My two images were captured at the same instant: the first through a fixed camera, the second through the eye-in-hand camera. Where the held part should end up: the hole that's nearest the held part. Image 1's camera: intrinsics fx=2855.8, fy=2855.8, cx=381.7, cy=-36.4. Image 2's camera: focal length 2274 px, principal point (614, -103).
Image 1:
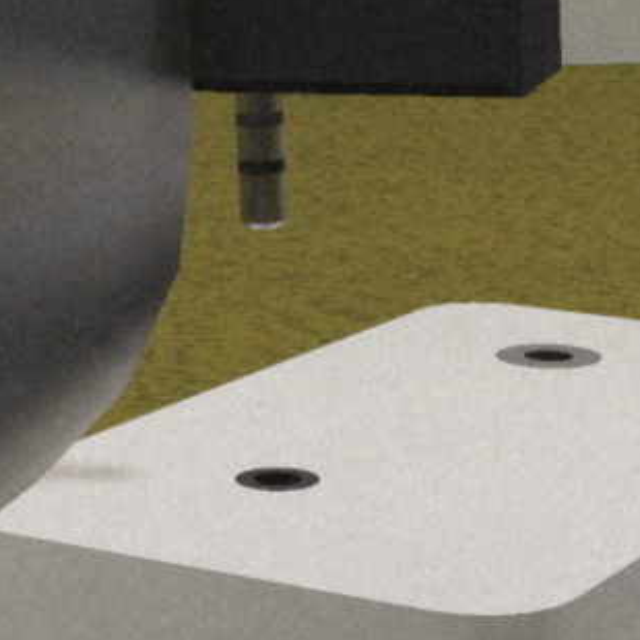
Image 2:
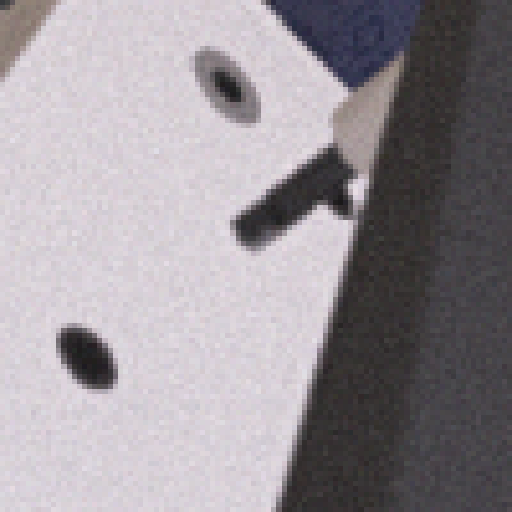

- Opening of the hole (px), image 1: (277, 479)
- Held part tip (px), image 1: (264, 225)
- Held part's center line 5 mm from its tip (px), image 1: (261, 159)
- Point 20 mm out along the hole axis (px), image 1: (280, 215)
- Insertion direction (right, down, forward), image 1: [-0.01, 1.00, 0.09]
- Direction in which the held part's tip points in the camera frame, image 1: [0.04, 0.99, 0.14]
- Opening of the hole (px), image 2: (87, 358)
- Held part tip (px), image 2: (243, 236)
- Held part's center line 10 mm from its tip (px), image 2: (330, 170)
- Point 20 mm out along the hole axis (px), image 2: (258, 228)
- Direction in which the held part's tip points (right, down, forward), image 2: [-0.73, 0.57, 0.38]
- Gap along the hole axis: 19.4 mm
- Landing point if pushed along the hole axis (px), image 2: (77, 363)
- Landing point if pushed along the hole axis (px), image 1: (261, 482)

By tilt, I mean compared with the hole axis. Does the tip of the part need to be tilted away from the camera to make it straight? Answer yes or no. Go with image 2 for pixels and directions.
no

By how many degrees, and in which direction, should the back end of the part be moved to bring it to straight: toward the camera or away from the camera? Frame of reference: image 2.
4°, away from the camera

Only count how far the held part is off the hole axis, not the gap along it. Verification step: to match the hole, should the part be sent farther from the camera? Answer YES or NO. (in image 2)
YES

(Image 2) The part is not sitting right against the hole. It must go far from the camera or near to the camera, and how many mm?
Far from the camera, by 1.5 mm.
